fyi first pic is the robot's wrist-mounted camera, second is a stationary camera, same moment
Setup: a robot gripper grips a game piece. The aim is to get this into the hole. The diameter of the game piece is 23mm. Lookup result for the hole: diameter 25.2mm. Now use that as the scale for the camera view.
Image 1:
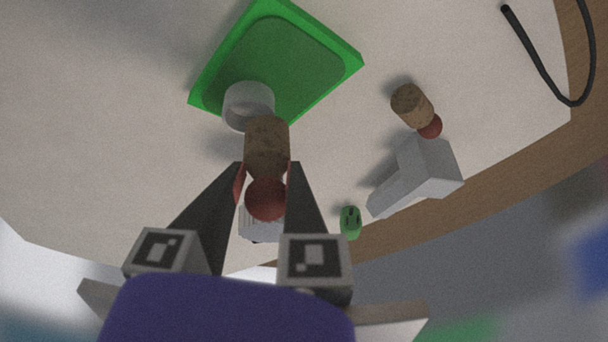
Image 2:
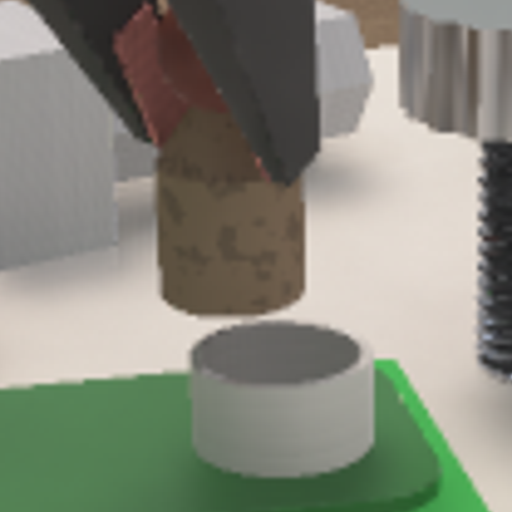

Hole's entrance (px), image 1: (247, 118)
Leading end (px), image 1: (267, 128)
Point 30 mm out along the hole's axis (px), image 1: (244, 166)
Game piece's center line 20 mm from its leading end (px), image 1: (266, 161)
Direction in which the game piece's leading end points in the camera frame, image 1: [-0.07, -0.86, 0.50]
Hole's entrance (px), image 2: (280, 353)
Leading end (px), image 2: (232, 293)
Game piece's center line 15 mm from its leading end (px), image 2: (229, 202)
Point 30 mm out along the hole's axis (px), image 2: (276, 168)
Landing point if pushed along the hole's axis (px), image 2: (234, 336)
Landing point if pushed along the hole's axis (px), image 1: (267, 118)
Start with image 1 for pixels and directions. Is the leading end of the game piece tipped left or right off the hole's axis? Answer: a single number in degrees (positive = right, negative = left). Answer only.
0
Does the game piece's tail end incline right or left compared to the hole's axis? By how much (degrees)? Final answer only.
0°
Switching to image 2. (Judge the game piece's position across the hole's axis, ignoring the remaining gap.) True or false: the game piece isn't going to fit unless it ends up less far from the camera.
True
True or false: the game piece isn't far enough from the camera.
False
